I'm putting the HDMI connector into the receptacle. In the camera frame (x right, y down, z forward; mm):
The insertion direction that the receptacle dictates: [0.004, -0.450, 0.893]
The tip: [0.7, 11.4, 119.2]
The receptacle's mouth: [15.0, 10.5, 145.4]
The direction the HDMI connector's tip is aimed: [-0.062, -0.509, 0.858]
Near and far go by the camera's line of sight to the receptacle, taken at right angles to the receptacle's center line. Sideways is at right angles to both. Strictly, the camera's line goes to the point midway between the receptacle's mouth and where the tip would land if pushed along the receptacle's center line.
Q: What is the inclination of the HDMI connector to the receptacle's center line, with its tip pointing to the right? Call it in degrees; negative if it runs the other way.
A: -3

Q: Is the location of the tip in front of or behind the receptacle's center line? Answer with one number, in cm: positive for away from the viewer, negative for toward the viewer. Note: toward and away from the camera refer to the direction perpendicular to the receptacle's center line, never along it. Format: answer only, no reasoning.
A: -1.2

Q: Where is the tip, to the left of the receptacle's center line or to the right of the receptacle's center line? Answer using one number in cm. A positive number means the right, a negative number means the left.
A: -1.3

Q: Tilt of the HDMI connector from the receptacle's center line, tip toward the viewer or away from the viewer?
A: toward
